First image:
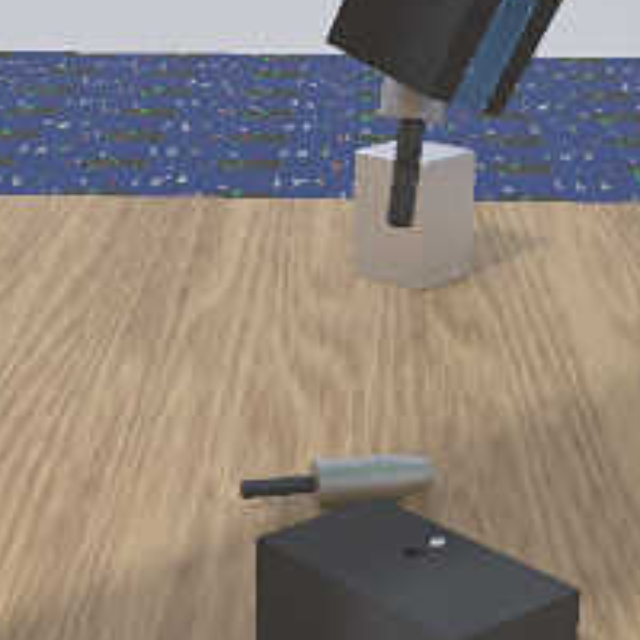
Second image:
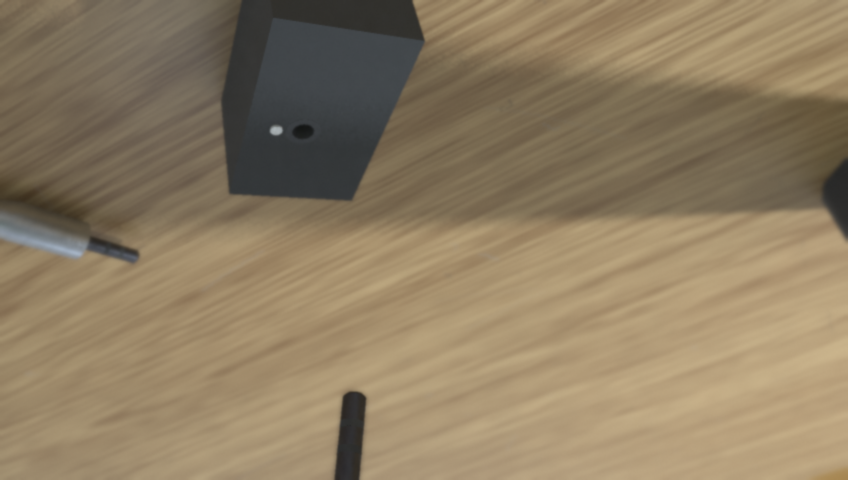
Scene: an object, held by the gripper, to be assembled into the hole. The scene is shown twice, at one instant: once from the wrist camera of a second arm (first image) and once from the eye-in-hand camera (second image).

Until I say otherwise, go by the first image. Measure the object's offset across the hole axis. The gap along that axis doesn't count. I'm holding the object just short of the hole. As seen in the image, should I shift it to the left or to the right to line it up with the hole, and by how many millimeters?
To the right, 3.5 mm
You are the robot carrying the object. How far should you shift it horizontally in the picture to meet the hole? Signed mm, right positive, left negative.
+3.5 mm
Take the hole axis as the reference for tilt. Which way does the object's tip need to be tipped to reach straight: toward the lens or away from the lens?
Away from the lens, by 13.2°.
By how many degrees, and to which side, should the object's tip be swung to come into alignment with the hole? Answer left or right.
5.7 degrees, right
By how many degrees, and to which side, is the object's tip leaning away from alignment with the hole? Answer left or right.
5.7 degrees, left
